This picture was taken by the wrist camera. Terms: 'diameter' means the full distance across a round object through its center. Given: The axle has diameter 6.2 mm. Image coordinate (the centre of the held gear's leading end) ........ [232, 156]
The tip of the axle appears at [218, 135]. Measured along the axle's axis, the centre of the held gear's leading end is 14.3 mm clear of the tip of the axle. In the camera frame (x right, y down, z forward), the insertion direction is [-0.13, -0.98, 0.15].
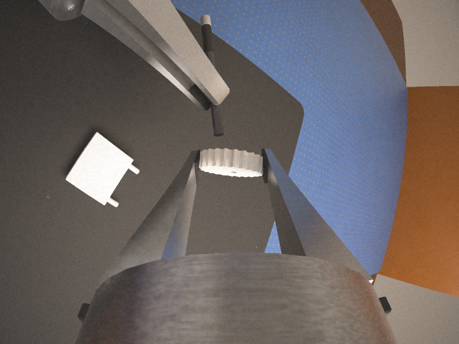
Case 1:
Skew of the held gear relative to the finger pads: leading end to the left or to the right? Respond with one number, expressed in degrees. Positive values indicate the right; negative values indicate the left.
7
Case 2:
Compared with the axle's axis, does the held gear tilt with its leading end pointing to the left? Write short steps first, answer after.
Leading end at [232, 156]
10 mm back along its center line: [230, 172]
If it were straight, that would be at [234, 172]
The difference has a component of 3.7 px to the left
At about 1.63 px/mm, that's 3.7 / 1.63 = 2.3 mm
Its back end leans asin(2.3 / 10) = 13° that way, so its leading end points to the right
Answer: no
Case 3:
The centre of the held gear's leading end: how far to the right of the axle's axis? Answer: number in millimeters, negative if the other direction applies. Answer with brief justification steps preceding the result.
Leading end at [232, 156], axle at [218, 135]
Gap along the axis ≈ 14.3 mm
Pushed straight on, it lands at [229, 134]
Its miss has a component of 10.2 px to the right
Scale that way ≈ 1.59 px/mm
Offset = 10.2 / 1.59 = 6.4 mm
Answer: 6.4
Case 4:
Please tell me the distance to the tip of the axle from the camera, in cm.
15.7 cm
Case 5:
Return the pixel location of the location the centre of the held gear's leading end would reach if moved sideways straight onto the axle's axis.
[221, 156]
